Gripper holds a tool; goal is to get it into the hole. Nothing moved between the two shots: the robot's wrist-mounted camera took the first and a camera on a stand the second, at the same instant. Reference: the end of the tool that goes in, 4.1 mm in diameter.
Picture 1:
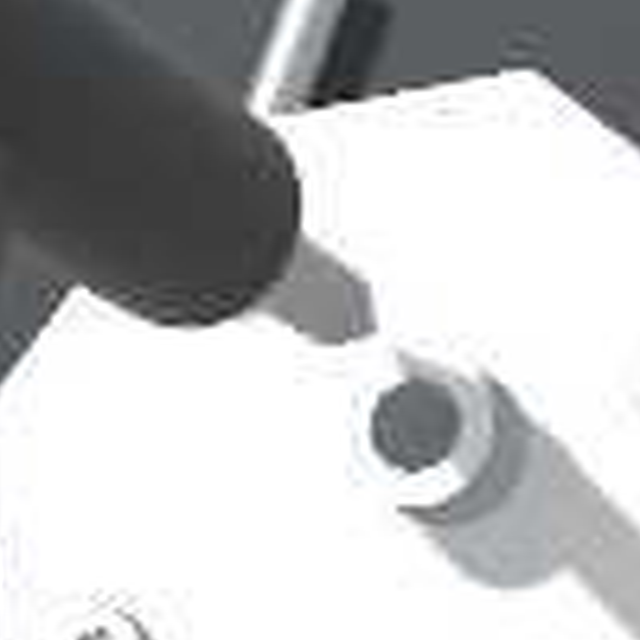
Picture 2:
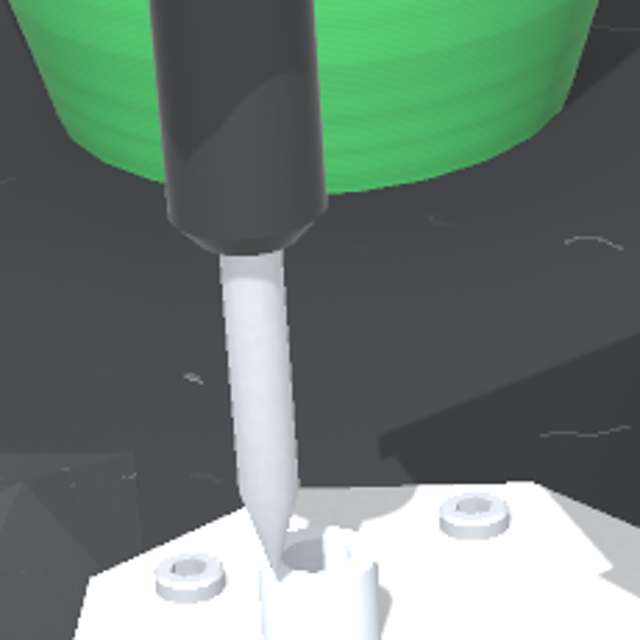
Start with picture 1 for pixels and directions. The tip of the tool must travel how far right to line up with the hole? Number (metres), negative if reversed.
0.0018
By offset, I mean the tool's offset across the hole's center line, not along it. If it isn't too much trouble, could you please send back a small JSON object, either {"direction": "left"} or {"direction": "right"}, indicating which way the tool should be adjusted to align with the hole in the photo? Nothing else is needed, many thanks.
{"direction": "right"}
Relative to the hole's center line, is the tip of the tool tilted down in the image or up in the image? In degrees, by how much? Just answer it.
0 deg
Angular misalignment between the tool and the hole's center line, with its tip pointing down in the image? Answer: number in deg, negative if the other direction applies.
0
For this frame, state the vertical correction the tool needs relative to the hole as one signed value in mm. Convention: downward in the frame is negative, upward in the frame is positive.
-4.9 mm
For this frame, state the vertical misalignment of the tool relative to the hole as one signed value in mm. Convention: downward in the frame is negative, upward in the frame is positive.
+4.9 mm
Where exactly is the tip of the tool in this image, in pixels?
[370, 330]
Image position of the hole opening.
[414, 425]
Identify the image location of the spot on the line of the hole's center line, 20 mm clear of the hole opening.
[291, 352]
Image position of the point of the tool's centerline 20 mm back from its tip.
[243, 247]
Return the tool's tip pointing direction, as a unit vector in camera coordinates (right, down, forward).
[0.41, 0.04, 0.91]
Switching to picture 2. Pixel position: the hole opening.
[316, 555]
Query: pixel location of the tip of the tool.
[275, 566]
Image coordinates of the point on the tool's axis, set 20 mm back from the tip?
[254, 303]
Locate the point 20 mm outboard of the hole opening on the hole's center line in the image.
[297, 297]
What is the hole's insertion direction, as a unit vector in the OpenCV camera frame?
[0.10, 0.89, 0.45]
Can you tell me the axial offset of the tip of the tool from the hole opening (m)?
0.0017
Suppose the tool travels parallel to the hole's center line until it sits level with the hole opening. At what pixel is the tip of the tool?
[276, 588]
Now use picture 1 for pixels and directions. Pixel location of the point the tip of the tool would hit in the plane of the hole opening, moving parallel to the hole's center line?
[380, 336]
